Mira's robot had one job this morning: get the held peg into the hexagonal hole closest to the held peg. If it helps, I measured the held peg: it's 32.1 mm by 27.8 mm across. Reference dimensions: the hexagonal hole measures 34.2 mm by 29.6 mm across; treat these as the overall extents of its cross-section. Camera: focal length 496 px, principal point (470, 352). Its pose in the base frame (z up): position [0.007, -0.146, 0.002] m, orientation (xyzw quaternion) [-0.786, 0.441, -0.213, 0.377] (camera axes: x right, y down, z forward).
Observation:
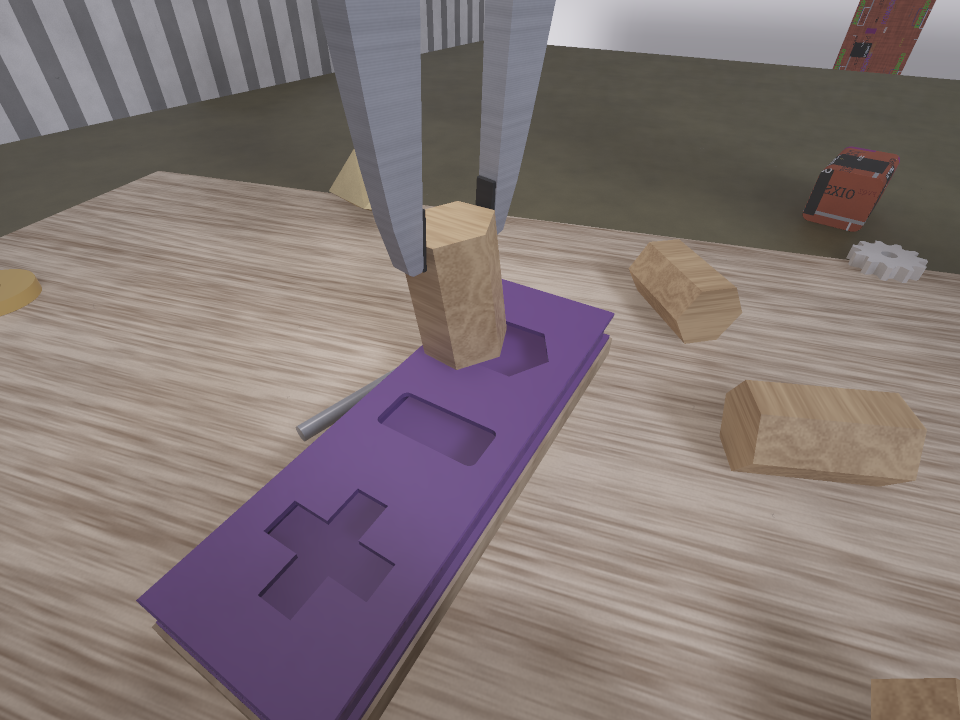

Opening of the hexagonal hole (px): (507, 346)
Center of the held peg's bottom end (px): (466, 340)
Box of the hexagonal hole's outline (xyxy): [468, 322, 548, 374]
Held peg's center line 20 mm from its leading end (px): (458, 295)
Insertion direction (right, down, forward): [0.00, 0.78, 0.63]
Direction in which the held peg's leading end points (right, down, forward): [0.13, 0.76, 0.64]
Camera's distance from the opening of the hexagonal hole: 18.9 cm
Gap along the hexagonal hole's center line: 5 mm
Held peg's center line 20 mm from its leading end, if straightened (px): (466, 294)
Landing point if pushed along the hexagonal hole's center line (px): (466, 350)
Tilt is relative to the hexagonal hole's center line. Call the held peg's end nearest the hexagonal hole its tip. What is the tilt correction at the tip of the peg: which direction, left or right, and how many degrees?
Left, 7°
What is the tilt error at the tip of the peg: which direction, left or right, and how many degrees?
Right, 7°
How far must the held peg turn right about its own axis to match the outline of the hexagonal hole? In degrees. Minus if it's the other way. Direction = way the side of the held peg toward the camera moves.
11
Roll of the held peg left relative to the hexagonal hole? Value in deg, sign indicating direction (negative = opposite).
11
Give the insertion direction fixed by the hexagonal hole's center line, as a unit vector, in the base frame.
[0.00, 0.00, -1.00]
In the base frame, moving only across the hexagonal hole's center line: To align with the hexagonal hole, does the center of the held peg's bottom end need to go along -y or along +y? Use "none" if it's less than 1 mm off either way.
-y
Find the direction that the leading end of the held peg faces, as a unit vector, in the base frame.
[0.09, -0.10, -0.99]
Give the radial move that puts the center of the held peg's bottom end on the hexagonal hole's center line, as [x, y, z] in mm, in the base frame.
[10.2, -12.1, 0.0]
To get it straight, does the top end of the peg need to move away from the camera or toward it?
Away
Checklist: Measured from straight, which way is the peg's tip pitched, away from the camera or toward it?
The tip is pitched 2° away from the camera.
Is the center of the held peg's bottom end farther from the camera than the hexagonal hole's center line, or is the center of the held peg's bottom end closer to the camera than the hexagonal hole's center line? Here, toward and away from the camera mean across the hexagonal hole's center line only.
Closer
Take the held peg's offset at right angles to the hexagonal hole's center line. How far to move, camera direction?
3 mm away from the camera.
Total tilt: 8°
